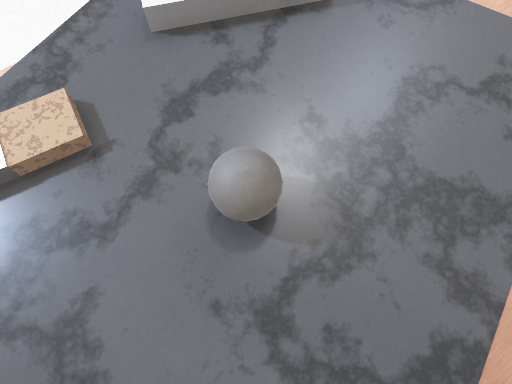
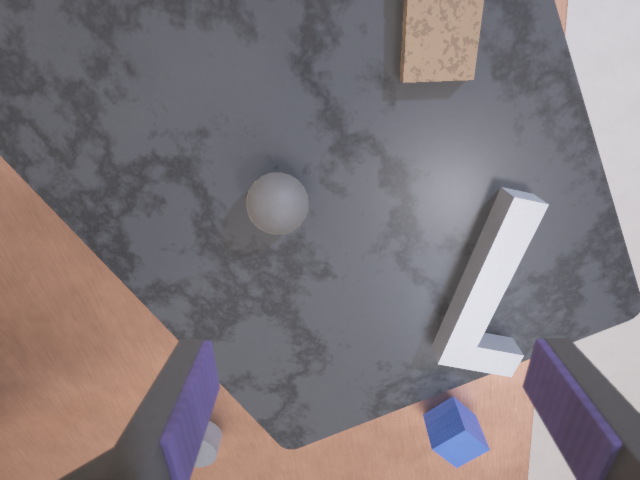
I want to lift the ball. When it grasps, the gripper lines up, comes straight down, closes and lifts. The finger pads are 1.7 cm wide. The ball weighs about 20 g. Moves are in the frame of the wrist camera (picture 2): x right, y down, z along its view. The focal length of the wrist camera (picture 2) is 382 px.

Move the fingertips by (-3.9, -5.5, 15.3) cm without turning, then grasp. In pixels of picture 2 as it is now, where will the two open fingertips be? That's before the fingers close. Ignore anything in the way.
(219, 207) and (342, 205)

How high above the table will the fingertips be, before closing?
1.6 cm

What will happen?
It's held firmly, and lifts cleanly.

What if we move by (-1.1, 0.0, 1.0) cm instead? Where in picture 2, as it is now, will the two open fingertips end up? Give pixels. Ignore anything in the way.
(189, 352) and (471, 351)

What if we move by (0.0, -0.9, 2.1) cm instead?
(233, 313) and (492, 312)
